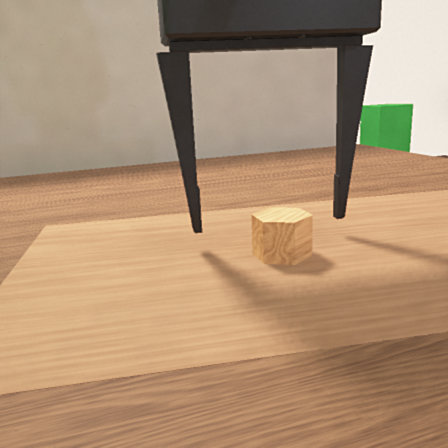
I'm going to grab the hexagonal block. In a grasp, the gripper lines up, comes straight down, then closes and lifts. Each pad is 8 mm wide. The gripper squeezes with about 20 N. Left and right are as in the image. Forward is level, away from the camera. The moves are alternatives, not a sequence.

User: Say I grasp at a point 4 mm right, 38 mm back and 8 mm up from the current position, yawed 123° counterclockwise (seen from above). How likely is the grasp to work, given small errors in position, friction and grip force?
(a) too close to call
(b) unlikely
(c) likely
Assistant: c

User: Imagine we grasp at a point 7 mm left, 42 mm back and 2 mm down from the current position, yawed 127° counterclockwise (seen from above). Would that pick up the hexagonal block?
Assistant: No

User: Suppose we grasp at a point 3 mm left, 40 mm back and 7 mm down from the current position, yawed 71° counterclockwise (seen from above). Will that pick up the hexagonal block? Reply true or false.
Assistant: true

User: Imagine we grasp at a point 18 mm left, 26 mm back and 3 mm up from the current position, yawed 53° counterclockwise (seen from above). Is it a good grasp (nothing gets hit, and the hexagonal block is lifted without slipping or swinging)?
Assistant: No.

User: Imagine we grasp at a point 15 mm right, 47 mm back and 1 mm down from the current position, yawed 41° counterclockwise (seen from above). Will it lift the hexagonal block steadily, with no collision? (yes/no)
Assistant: no

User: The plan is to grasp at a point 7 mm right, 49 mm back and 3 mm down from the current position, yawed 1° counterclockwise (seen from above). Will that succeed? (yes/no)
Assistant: no

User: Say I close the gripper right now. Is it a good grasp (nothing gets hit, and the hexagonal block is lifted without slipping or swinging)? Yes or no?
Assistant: No

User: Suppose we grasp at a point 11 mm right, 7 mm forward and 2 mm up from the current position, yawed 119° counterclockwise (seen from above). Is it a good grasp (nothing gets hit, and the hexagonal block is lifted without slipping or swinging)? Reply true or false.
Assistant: false

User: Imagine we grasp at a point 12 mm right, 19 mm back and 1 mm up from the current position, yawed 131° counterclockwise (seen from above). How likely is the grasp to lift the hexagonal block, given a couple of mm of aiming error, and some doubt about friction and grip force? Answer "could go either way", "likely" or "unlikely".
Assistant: could go either way
